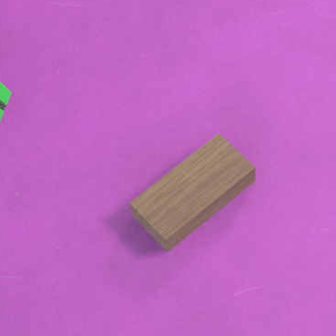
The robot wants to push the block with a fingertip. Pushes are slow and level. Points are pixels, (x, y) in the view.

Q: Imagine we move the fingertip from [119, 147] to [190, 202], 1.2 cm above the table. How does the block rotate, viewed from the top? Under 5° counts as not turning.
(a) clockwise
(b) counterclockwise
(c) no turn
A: b
